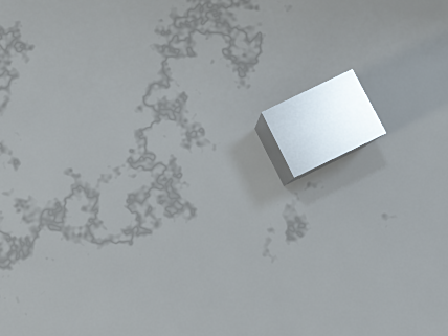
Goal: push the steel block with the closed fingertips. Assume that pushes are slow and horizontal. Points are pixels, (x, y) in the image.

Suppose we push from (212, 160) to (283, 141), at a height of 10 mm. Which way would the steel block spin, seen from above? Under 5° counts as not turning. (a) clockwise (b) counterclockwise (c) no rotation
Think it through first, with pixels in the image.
In the image, it goes mostly right.
The center of mass is at (316, 130).
The push's line passes through the center of mass.
Pushing right, through the center of mass, slides it with almost no turn.
Answer: c
